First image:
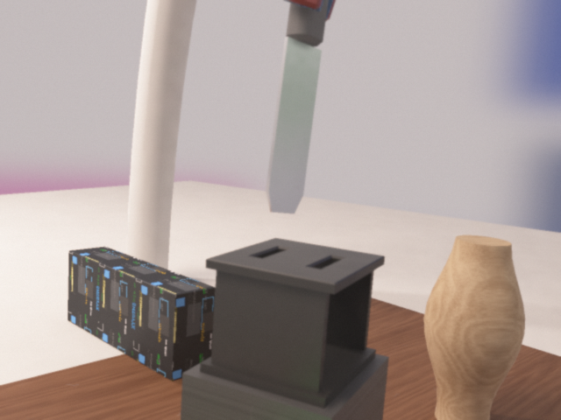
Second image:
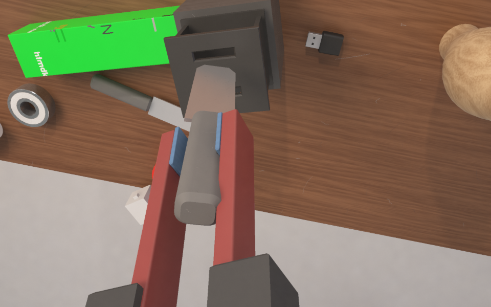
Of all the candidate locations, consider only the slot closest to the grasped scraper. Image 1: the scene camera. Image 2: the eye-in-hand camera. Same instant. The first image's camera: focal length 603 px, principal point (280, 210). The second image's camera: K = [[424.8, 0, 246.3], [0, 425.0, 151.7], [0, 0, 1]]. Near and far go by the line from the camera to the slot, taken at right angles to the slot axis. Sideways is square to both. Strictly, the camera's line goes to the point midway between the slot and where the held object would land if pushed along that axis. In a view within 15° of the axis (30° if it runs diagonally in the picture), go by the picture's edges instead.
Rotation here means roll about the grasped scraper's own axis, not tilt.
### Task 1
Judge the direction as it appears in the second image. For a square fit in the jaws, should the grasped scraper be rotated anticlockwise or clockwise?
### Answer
anticlockwise
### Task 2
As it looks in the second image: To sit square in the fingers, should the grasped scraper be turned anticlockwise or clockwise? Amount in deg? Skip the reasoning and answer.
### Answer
anticlockwise, 31 deg
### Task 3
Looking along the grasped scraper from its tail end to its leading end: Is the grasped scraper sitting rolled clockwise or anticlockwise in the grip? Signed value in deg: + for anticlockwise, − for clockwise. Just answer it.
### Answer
-31
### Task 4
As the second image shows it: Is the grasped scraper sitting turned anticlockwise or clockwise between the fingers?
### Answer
clockwise
